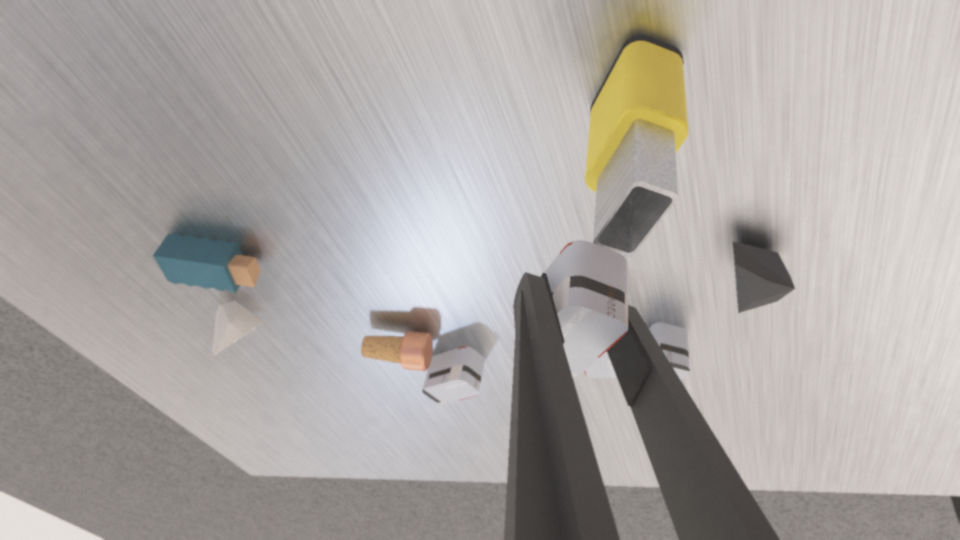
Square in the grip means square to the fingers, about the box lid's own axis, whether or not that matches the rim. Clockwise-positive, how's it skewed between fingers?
+5°

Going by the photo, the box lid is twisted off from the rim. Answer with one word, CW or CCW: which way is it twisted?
CW

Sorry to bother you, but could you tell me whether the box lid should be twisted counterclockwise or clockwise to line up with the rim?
Counterclockwise

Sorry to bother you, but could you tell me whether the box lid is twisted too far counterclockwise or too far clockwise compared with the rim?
Clockwise

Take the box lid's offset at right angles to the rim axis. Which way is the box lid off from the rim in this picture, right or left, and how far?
Left, 14 mm

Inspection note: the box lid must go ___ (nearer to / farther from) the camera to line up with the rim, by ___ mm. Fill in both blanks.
Nearer to, 16 mm

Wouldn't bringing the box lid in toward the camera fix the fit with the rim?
Yes
